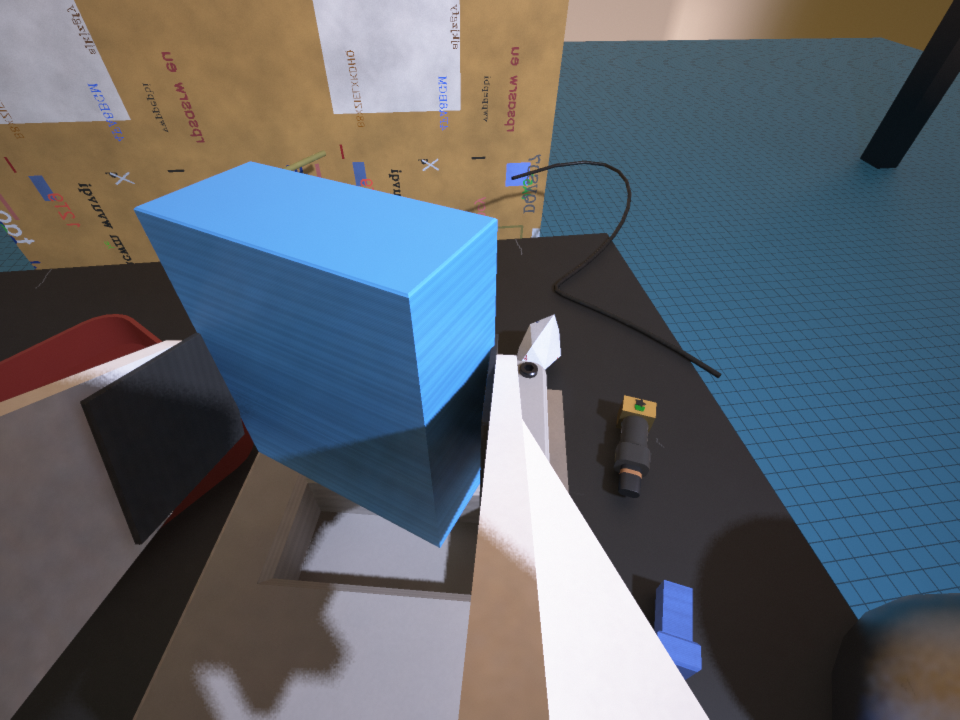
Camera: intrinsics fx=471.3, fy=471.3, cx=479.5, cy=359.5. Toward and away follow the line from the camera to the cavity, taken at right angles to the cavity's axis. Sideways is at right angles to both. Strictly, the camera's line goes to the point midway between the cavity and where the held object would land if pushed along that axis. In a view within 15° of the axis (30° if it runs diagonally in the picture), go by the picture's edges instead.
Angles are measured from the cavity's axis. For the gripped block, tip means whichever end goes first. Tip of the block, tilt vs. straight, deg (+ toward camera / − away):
3.8°
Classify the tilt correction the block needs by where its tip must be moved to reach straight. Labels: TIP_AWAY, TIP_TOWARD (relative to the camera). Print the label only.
TIP_AWAY
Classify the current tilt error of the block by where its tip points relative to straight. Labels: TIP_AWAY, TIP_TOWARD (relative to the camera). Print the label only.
TIP_TOWARD
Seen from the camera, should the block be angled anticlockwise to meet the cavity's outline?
Yes
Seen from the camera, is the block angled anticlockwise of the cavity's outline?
No
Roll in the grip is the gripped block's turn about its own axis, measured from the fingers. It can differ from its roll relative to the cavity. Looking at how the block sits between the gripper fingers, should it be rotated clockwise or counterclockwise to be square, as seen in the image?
Counterclockwise
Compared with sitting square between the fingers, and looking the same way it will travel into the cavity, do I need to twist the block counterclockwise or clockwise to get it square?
counterclockwise
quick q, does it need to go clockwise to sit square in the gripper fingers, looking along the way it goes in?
no
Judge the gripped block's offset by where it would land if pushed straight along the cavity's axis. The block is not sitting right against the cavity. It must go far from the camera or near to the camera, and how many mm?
Near to the camera, by 7.5 mm.
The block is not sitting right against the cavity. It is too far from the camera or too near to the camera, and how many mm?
Too far from the camera, by 7.5 mm.
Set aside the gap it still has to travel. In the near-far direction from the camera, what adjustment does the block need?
Move it nearer the camera.
